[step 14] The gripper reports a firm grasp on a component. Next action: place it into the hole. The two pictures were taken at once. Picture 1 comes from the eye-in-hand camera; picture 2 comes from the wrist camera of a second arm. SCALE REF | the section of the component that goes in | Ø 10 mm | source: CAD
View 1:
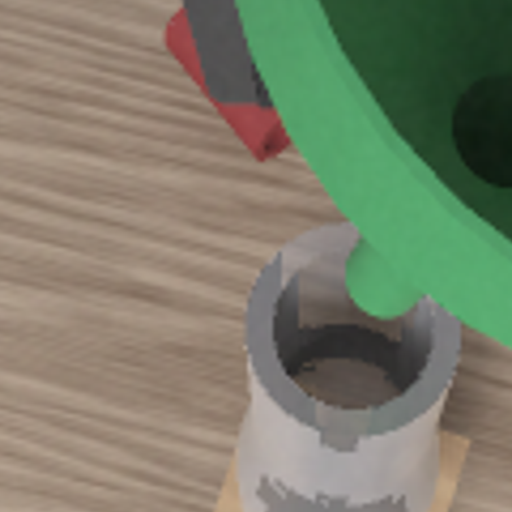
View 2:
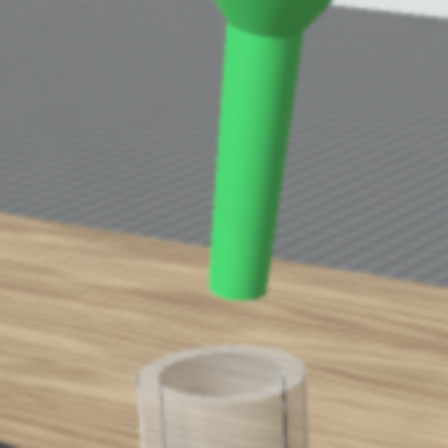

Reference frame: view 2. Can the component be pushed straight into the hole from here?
Not yet. Tilt the component's top 8° to the left and 8° away from the viewer, pivoting on its tip. Move the component 2.7 mm to the left. Then slide it straight in.
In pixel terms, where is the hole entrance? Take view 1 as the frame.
(353, 329)
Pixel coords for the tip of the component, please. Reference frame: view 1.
(383, 276)
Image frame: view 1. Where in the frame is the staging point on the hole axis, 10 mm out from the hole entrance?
(357, 296)
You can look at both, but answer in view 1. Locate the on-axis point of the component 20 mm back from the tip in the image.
(437, 212)
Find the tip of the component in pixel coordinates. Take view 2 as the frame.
(238, 288)
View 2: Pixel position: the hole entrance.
(222, 373)
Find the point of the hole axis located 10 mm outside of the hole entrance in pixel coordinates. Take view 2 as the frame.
(218, 307)
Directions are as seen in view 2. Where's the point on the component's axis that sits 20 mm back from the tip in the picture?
(252, 156)
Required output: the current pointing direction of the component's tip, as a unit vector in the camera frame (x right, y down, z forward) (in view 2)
[-0.19, 0.89, 0.41]
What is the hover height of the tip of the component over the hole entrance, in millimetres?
12.6 mm
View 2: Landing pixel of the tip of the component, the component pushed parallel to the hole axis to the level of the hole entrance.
(242, 372)
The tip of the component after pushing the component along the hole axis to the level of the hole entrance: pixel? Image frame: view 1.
(377, 320)
